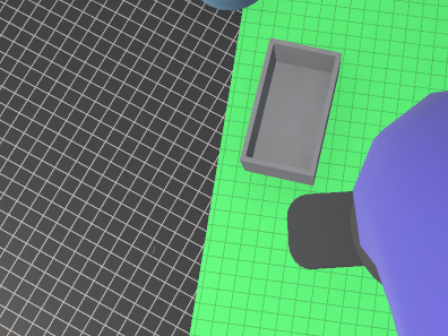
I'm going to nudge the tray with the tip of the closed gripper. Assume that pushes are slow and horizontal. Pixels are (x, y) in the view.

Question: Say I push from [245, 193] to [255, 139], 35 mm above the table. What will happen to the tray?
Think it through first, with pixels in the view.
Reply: In the view, it goes mostly up.
The center of mass is at [292, 114]. Projected to the push's height, it's at [291, 110].
The push's line passes left of the center of mass.
Pushing up, left of the center of mass, turns it clockwise.
Answer: It slides, and turns clockwise by about 10° (seen from above).
